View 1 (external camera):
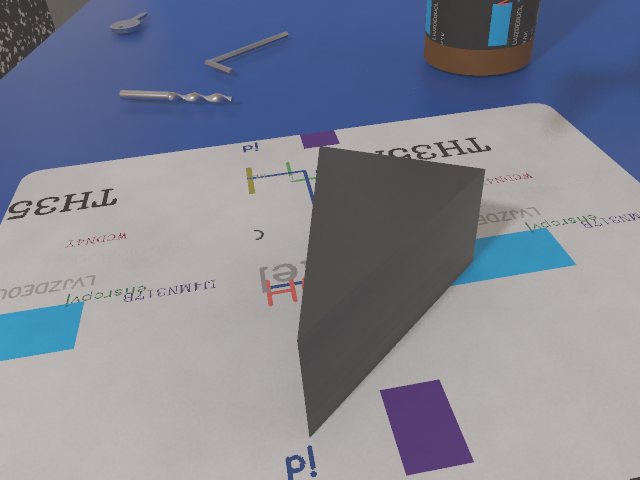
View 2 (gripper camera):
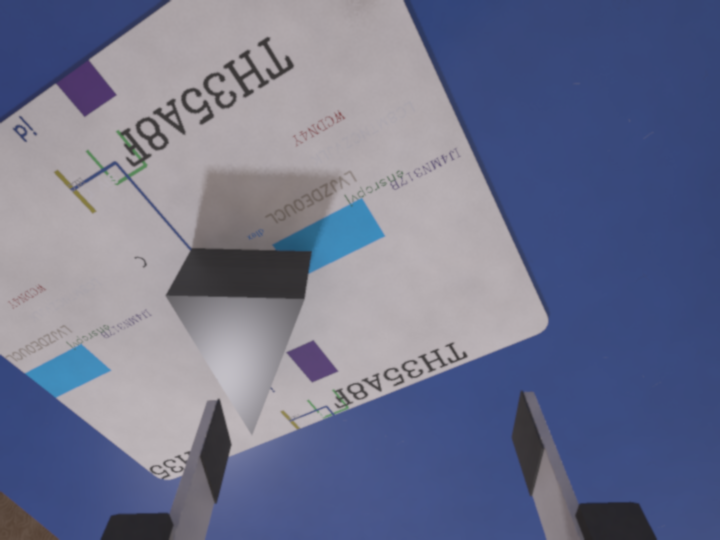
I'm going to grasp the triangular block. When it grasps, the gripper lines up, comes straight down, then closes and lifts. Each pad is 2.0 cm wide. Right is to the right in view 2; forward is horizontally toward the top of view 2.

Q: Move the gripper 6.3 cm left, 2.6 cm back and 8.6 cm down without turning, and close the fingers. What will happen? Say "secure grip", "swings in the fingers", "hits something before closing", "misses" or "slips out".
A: secure grip

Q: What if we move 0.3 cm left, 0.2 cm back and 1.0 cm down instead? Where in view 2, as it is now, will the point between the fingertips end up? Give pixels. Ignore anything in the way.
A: (360, 398)

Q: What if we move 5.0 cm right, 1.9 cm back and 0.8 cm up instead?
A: (533, 482)
